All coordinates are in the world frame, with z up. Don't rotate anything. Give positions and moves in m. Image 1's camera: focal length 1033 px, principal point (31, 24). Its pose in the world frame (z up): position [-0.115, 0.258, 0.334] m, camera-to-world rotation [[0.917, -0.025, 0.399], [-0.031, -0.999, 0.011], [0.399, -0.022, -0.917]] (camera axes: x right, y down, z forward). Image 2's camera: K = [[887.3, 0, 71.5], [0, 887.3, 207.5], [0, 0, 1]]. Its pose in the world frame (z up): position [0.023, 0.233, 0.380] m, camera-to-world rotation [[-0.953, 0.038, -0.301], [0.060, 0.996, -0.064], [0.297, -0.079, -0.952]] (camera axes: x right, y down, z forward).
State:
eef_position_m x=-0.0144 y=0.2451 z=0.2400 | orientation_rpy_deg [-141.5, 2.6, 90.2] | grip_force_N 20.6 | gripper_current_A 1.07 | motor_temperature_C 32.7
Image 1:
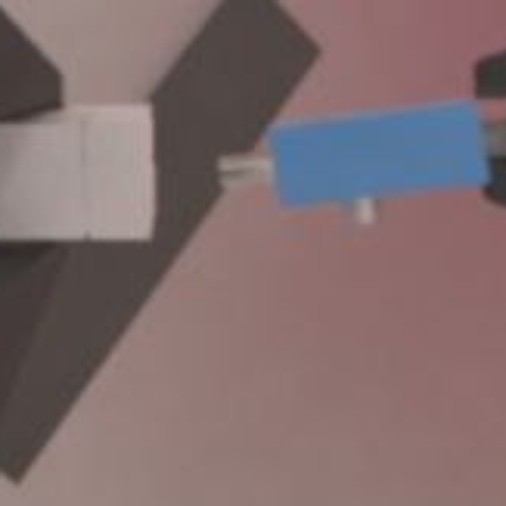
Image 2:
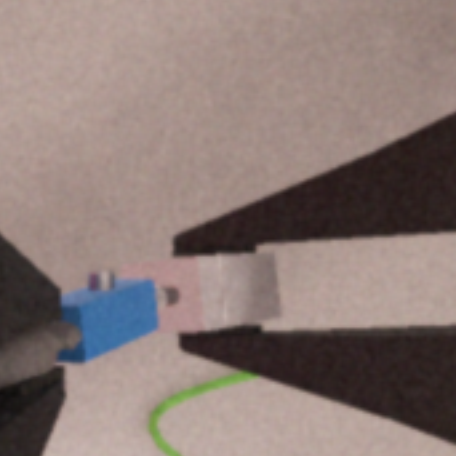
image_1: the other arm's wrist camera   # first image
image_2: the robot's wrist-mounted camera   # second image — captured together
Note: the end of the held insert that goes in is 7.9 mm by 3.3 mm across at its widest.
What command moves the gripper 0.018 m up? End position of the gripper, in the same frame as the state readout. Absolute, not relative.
x=-0.0144 y=0.2451 z=0.2580
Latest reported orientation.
[-141.5, 2.6, 90.2]
